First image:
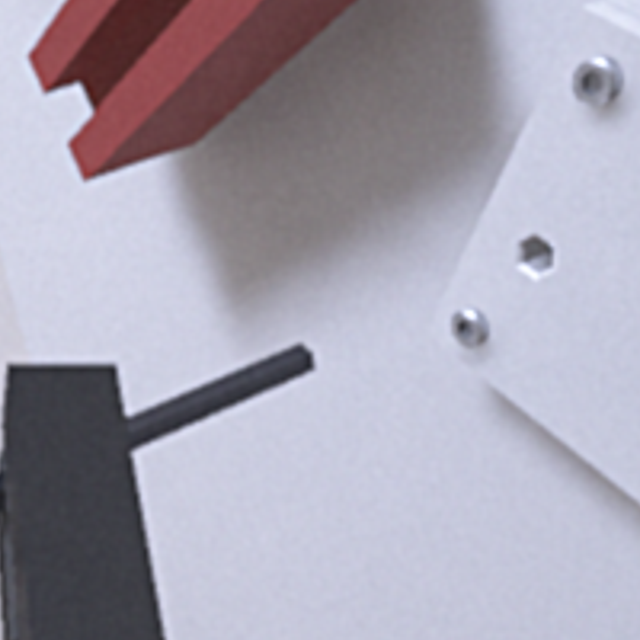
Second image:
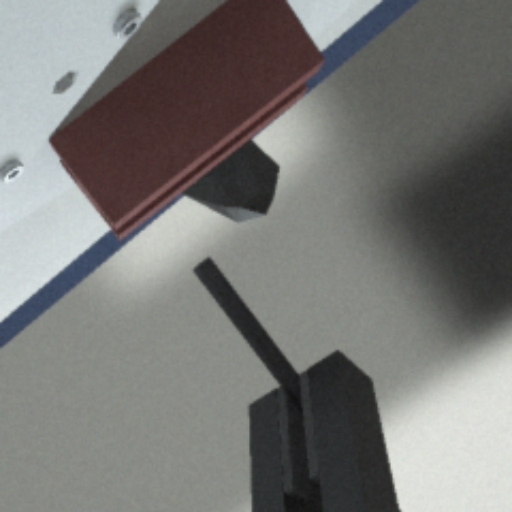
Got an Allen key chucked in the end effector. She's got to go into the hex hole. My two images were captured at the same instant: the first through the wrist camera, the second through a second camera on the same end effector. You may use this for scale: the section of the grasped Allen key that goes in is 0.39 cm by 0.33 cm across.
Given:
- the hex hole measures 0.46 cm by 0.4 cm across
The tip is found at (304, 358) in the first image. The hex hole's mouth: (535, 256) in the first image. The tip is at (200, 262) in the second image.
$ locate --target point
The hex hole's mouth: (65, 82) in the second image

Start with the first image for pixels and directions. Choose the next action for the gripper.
It's lined up and straight, so slide it straight in.
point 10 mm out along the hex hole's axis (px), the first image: (474, 283)
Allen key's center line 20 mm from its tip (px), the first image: (154, 423)
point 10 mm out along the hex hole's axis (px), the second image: (105, 135)
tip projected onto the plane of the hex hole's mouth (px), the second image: (64, 82)
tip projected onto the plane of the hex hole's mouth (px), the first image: (537, 257)
